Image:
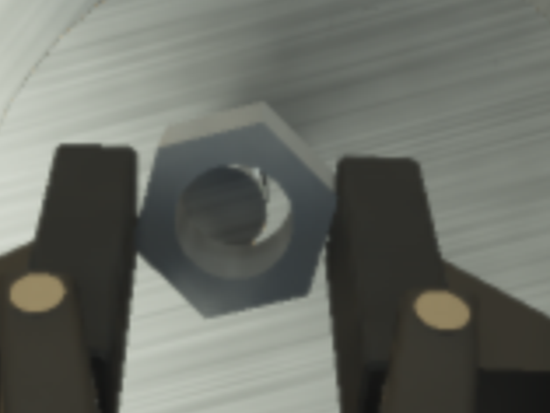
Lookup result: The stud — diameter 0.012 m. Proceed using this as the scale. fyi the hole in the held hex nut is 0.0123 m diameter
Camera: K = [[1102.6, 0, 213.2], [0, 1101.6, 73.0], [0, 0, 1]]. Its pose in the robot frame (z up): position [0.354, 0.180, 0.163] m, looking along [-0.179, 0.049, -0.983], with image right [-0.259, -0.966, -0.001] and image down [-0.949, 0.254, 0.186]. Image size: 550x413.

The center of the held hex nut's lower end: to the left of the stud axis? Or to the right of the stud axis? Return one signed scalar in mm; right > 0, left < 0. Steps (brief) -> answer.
Leading end at (237, 193), stud at (219, 210)
Gap along the axis ≈ 3.1 mm
Pushed straight on, it lands at (236, 185)
Its miss has a component of 18.1 px right
Scale that way ≈ 8.67 px/mm
Offset = 18.1 / 8.67 = 2.1 mm
Final answer: 2.1
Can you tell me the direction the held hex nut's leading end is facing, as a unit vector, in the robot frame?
[-0.02, -0.06, -1.00]
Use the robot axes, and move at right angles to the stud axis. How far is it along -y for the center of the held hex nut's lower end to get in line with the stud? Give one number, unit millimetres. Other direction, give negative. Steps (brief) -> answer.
Move right ≈ -2.1 mm, along [-0.22, -0.98, 0.00]
Move to the far side ≈ 2.9 mm, along [-0.98, 0.22, 0.00]
y: -2.1 × -0.98 + 2.9 × 0.22 = 2.7 mm
Final answer: -2.7
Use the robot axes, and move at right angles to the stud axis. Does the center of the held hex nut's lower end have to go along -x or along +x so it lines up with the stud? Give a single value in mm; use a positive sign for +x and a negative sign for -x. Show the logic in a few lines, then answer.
Move right ≈ -2.1 mm, along [-0.22, -0.98, 0.00]
Move to the far side ≈ 2.9 mm, along [-0.98, 0.22, 0.00]
x: -2.1 × -0.22 + 2.9 × -0.98 = -2.4 mm
Final answer: -2.4
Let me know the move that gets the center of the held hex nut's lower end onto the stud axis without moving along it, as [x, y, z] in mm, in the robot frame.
[-2.4, 2.7, 0.0]
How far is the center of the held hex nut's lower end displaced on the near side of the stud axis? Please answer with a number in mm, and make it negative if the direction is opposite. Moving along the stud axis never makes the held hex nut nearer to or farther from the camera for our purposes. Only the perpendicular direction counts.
2.9
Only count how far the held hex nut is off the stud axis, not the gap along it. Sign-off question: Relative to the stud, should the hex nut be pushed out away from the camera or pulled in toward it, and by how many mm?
Out away from the camera, 2.9 mm
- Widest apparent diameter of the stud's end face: 99 px
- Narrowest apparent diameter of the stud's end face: 95 px
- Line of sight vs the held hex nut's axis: 17°
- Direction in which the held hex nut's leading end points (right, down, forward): [0.06, -0.18, 0.98]
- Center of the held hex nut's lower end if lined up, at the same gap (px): (219, 219)
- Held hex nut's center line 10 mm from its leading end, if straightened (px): (239, 222)
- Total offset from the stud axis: 3.6 mm
